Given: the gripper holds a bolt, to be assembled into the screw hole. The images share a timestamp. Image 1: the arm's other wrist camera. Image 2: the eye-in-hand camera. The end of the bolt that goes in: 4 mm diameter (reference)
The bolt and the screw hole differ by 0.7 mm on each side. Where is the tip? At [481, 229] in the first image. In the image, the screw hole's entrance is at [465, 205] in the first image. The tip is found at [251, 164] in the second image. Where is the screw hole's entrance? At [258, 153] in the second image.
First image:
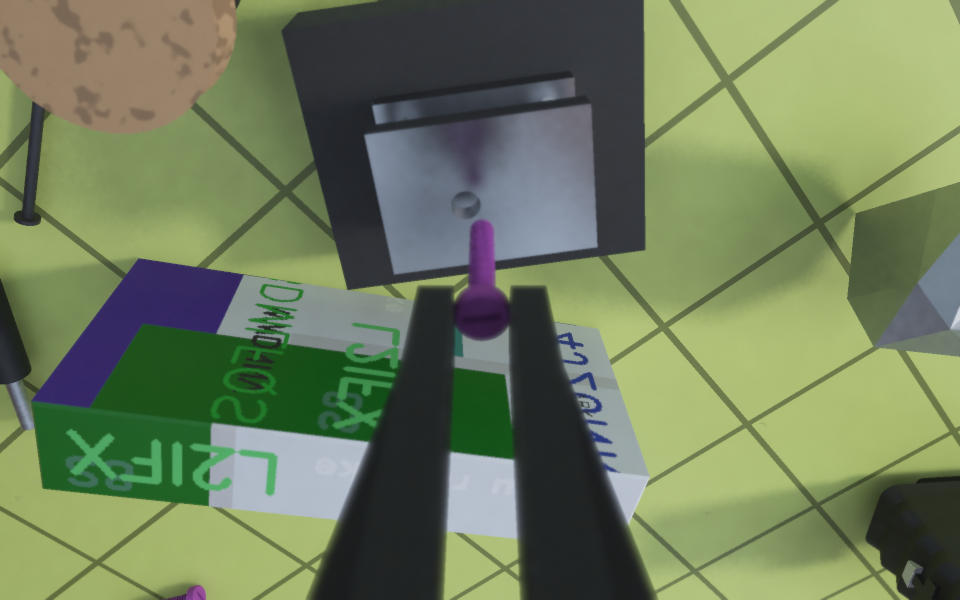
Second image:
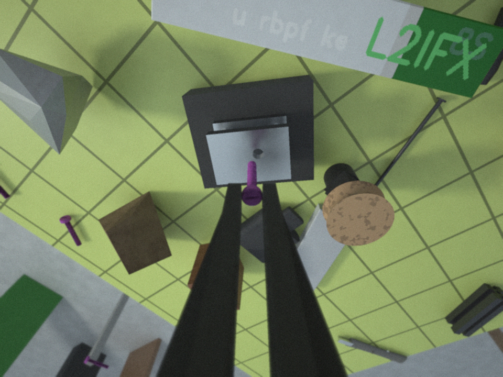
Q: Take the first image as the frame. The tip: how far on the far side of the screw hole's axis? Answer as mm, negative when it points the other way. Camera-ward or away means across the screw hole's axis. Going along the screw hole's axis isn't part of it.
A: -0.2

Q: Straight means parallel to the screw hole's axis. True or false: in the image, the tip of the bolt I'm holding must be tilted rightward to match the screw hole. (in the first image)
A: False
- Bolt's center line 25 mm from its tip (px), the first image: [481, 308]
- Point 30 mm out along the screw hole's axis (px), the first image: [472, 289]
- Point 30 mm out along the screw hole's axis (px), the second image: [255, 185]
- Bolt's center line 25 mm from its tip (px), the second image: [251, 194]
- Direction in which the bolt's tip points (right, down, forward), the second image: [0.00, -0.52, 0.86]
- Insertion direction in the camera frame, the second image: [0.05, -0.52, 0.85]
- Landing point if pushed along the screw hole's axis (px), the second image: [253, 154]
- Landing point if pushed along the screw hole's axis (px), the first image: [478, 202]

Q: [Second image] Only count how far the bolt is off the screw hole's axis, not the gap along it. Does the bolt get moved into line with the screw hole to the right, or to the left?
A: right

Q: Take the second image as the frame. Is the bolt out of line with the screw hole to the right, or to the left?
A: left

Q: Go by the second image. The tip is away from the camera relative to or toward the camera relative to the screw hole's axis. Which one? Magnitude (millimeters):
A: Away, 0.6 mm

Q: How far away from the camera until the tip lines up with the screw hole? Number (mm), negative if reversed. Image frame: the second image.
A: -0.6
